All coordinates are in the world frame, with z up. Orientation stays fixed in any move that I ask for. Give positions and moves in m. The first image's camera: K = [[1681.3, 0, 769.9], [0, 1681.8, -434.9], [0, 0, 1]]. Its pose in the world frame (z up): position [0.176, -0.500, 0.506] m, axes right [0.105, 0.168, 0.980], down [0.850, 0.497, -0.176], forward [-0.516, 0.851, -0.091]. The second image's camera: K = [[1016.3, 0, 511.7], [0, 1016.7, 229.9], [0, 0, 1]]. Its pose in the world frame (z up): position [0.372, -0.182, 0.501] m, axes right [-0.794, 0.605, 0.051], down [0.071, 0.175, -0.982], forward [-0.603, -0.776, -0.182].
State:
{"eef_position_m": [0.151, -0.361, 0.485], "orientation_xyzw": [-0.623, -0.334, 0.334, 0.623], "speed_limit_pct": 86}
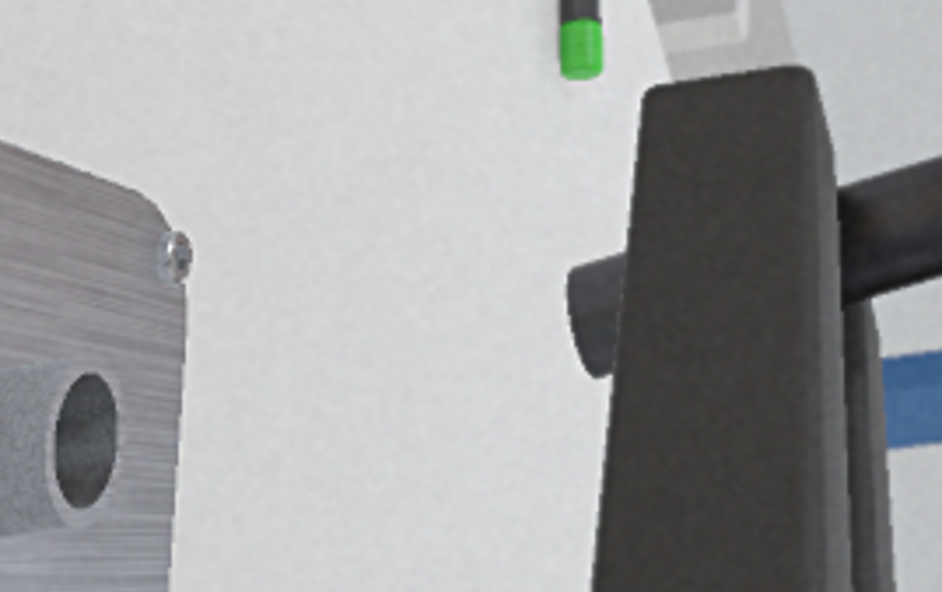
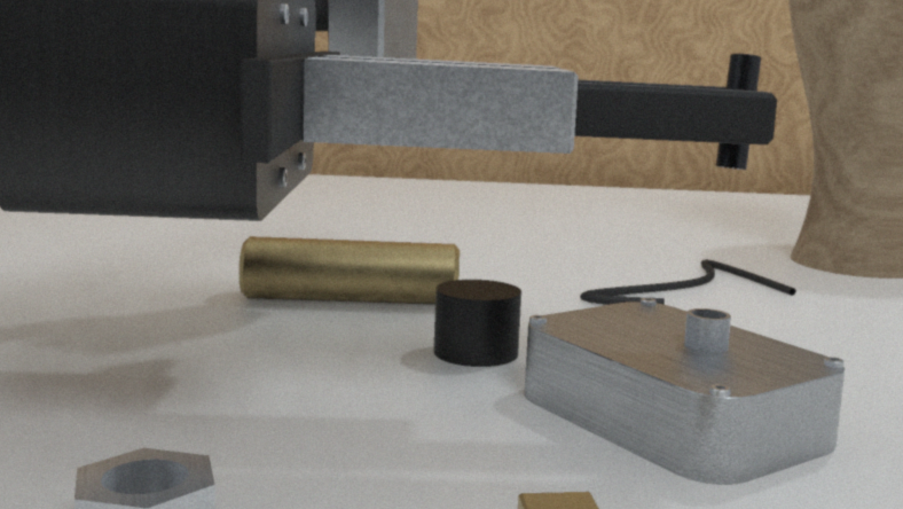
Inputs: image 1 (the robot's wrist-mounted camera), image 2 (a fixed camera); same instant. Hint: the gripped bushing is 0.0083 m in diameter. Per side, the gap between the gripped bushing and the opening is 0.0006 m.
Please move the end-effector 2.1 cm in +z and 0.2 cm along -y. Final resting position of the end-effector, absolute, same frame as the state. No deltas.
[0.151, -0.363, 0.506]
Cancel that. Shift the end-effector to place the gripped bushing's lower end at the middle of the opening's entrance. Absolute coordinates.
[0.154, -0.361, 0.445]
